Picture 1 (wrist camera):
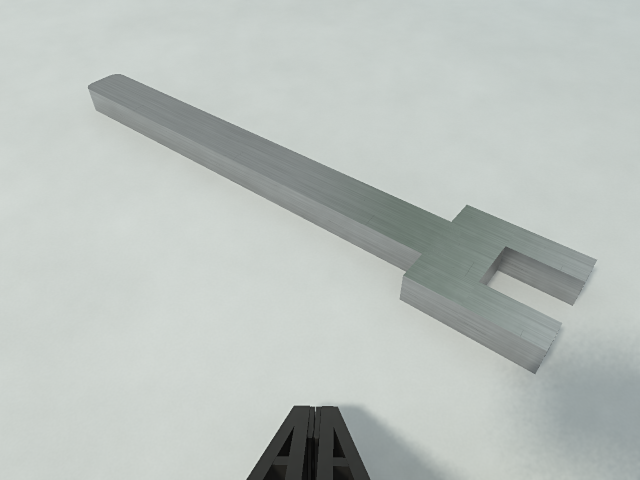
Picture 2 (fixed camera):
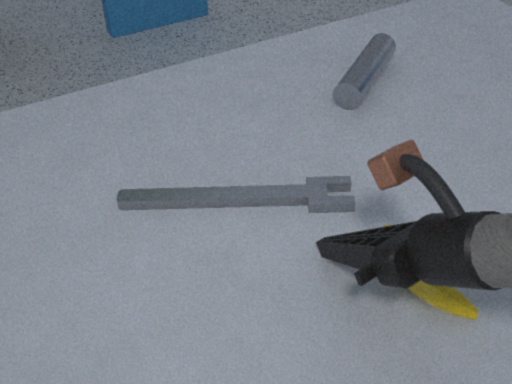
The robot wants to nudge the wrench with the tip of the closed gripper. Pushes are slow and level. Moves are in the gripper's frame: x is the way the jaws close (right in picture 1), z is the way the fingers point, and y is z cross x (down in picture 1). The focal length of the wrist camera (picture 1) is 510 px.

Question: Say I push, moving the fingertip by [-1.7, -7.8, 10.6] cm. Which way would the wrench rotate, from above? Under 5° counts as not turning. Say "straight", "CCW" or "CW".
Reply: straight
